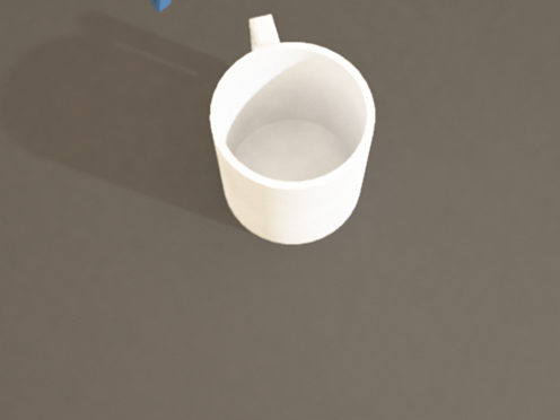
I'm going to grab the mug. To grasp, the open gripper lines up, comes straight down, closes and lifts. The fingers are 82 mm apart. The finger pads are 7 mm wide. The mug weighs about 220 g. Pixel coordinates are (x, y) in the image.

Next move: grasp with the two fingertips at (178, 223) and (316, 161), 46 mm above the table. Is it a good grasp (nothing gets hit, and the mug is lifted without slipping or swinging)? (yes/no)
yes
